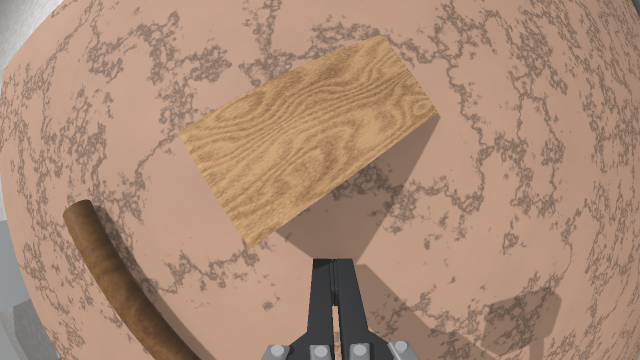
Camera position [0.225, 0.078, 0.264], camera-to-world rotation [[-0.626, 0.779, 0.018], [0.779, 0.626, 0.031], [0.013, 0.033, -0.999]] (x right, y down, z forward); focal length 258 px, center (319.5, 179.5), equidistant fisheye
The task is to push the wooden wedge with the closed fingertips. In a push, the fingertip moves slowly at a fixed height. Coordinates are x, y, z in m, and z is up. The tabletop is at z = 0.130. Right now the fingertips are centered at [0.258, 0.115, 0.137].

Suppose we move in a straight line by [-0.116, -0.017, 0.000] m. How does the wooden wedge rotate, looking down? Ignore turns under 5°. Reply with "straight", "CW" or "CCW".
CCW

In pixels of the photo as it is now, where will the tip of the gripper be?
[437, 79]

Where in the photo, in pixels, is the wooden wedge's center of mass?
[300, 137]

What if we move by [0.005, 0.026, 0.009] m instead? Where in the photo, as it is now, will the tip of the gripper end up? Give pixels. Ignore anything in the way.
[366, 308]

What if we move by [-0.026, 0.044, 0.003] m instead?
[424, 275]

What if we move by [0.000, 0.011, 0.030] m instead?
[357, 307]

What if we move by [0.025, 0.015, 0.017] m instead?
[324, 332]
